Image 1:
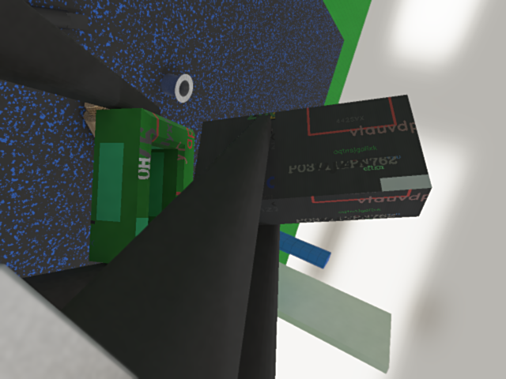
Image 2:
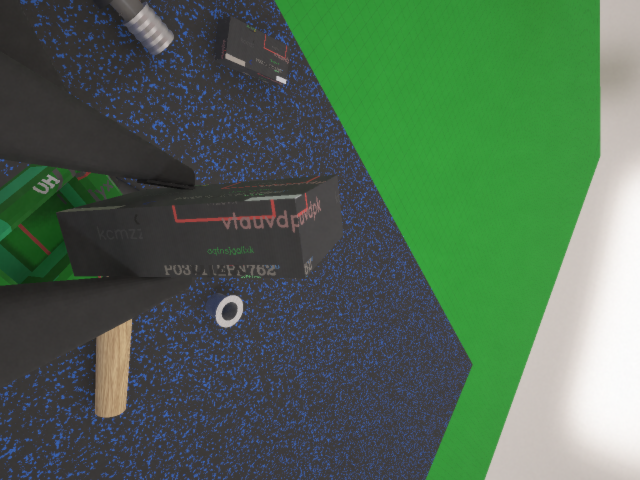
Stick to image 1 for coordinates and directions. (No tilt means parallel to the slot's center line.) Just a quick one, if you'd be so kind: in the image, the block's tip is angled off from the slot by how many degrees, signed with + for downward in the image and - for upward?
+6.5°
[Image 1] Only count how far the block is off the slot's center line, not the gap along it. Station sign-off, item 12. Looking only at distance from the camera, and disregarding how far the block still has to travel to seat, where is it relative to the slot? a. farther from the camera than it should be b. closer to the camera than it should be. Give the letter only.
a
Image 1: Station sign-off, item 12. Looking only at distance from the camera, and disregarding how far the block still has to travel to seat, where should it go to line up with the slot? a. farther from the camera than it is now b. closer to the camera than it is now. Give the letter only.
b
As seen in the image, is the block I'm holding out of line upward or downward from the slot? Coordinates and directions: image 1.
upward
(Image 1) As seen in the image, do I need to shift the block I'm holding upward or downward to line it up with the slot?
downward
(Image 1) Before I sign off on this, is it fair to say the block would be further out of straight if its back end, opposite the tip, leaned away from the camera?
Yes
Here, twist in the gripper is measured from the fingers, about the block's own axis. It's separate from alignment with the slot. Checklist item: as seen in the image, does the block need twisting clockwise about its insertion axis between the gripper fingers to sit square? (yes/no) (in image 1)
Yes
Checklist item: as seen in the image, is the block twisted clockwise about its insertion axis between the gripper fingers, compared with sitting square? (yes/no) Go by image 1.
No
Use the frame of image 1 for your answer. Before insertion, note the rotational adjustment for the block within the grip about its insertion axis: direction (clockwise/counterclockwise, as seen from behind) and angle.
Clockwise, 16.8°
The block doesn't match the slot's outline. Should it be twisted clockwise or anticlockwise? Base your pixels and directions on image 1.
anticlockwise
